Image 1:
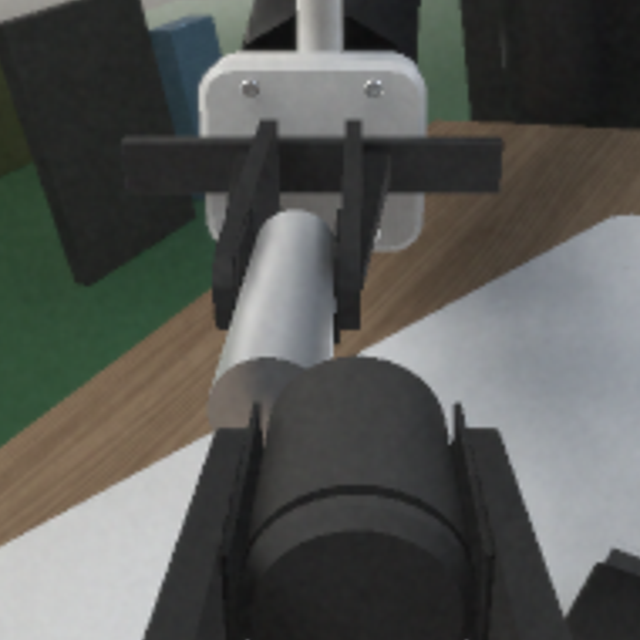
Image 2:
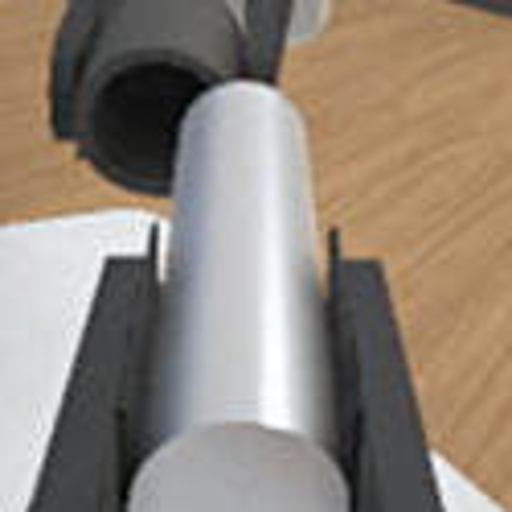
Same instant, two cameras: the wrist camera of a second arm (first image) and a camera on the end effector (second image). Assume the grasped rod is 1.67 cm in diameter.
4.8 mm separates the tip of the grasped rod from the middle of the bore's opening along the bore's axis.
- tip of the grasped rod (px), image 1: [268, 412]
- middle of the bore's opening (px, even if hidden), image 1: [357, 434]
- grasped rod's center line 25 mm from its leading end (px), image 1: [282, 329]
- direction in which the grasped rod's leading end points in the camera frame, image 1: [0.01, 0.34, -0.94]
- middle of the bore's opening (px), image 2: [157, 124]
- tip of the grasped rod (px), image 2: [243, 140]
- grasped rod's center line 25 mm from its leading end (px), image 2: [242, 243]
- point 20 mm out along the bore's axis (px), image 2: [141, 198]
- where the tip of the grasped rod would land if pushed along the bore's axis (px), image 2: [243, 124]
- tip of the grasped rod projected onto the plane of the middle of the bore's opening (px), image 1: [265, 432]
